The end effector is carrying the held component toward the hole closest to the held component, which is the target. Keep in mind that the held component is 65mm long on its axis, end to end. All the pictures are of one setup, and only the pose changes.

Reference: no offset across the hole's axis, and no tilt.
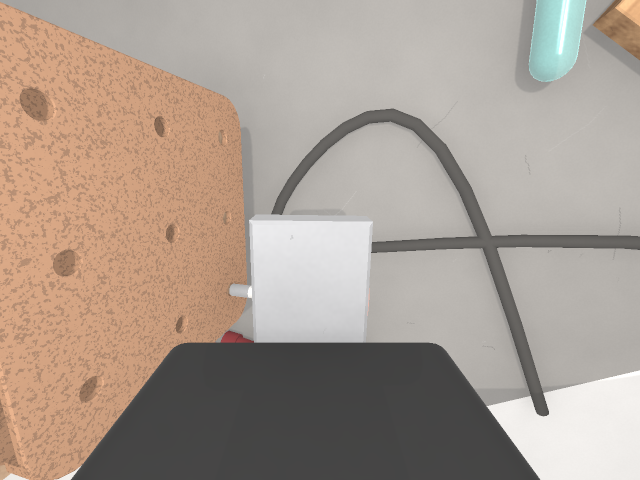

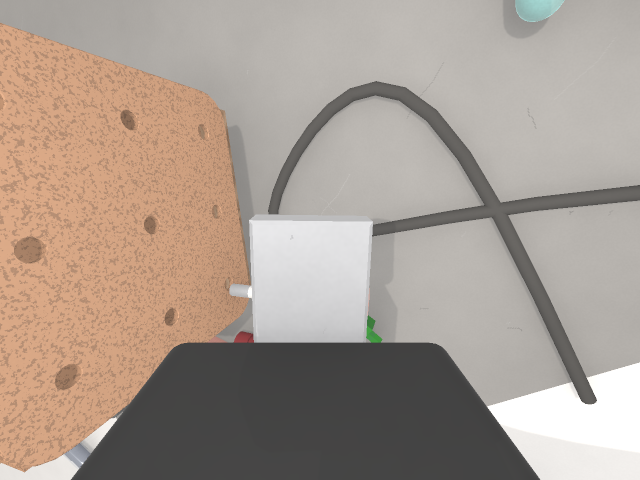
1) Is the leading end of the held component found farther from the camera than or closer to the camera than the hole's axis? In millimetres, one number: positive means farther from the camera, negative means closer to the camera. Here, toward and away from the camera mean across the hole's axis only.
1.8
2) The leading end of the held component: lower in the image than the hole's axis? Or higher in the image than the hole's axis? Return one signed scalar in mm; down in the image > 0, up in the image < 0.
2.6
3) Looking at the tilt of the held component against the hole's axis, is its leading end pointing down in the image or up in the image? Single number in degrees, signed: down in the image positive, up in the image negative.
-4
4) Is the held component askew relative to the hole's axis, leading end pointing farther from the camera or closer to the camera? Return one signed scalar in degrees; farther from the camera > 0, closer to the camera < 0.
-7
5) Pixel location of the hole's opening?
(229, 284)
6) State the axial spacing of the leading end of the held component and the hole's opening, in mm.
0.8 mm

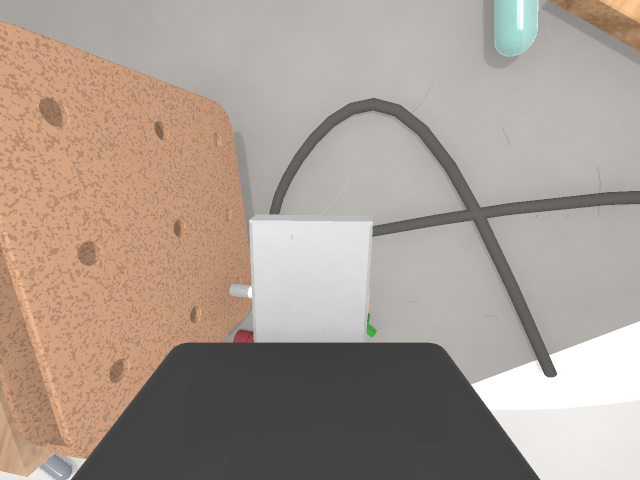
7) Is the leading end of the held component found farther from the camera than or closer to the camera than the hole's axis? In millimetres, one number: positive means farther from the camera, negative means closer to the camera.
-6.9
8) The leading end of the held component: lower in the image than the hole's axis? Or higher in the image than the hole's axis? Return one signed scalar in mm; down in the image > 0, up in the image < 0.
3.0
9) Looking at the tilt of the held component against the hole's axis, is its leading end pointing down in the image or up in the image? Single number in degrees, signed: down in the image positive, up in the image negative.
-6
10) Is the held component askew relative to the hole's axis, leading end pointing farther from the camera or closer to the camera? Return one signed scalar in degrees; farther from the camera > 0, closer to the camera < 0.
-1
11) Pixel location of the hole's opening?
(238, 283)
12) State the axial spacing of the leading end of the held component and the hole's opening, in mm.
0.7 mm

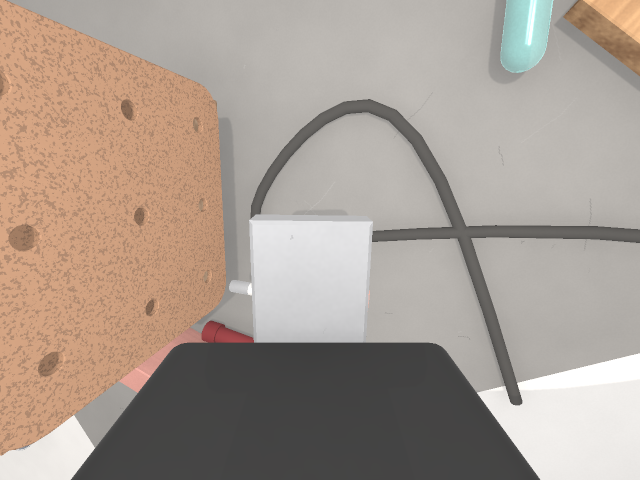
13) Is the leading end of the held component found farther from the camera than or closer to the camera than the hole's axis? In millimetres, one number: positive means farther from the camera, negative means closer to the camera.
1.4
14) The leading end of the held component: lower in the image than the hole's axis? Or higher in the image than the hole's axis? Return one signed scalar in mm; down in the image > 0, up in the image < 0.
2.8
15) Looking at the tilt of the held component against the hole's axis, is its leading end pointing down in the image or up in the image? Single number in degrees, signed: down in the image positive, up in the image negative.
-2
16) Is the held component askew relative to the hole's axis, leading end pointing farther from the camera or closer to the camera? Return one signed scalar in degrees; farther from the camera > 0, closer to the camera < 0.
-1
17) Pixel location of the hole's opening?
(207, 276)
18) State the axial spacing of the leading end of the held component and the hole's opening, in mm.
13.0 mm

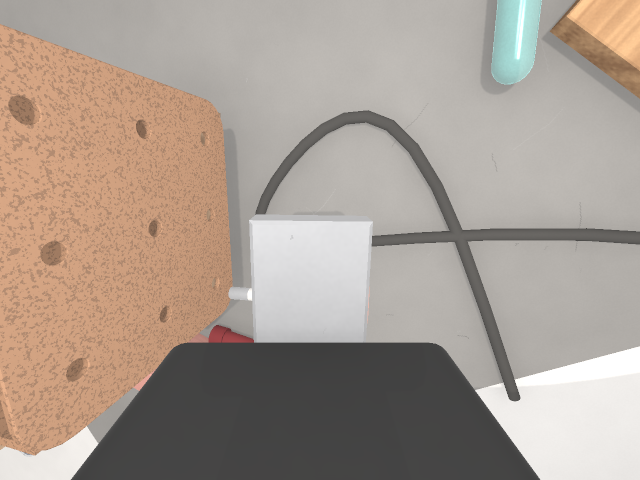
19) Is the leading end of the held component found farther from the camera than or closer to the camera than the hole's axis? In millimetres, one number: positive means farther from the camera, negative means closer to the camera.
-5.2
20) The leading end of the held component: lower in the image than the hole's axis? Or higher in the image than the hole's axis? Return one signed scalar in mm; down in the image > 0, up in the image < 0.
3.8
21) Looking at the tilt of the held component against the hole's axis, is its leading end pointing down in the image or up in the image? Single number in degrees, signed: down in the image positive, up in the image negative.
2
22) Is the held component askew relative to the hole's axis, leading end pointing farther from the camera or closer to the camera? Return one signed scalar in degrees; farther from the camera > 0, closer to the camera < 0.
-1
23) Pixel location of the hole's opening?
(215, 283)
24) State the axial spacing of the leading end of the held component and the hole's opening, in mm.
12.4 mm

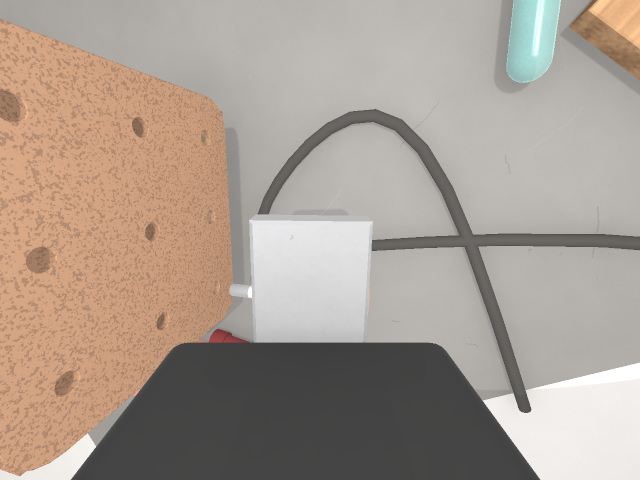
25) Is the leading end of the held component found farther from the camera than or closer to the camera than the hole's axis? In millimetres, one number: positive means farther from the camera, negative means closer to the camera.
0.0
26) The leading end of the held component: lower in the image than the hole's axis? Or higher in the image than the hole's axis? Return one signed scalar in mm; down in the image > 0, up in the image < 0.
0.0
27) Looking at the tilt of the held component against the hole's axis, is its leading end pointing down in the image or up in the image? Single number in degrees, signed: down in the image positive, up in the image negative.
0
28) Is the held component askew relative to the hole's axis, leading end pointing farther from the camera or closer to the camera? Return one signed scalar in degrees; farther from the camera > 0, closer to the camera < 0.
0
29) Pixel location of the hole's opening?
(215, 287)
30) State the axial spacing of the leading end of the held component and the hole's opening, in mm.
8.9 mm

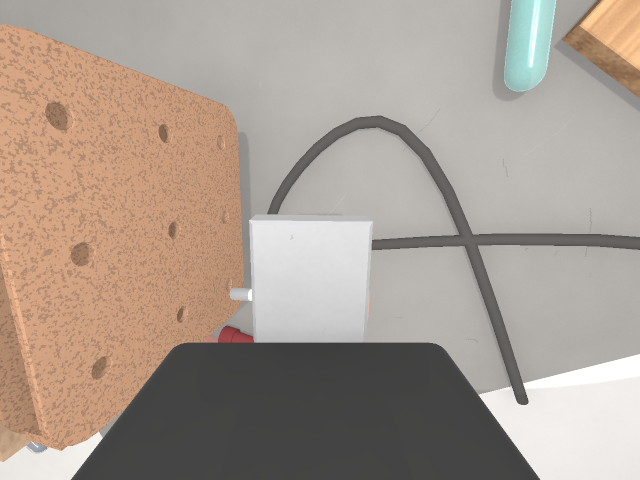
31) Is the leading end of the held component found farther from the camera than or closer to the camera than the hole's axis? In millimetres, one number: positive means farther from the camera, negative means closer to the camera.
-7.1
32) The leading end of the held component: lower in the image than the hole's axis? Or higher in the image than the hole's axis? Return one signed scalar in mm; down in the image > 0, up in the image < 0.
4.3
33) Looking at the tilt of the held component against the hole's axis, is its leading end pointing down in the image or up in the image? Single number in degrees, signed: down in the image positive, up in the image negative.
3
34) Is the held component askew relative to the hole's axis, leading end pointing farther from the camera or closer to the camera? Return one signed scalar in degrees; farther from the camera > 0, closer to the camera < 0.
1
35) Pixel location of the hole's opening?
(228, 284)
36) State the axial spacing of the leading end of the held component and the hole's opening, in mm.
7.1 mm

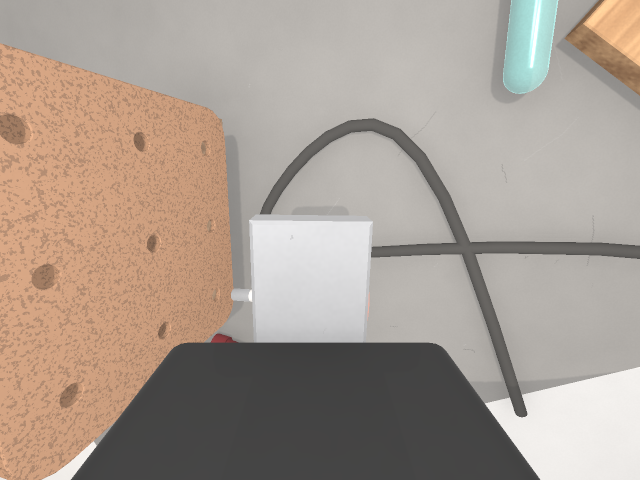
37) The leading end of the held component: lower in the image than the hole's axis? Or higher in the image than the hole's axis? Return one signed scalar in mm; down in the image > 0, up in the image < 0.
-1.3
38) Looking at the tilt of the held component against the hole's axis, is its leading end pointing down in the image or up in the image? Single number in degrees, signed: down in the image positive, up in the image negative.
3
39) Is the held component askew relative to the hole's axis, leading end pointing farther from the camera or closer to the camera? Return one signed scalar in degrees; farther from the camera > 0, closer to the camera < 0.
4
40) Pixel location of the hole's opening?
(216, 294)
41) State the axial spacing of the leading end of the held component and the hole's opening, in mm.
9.6 mm
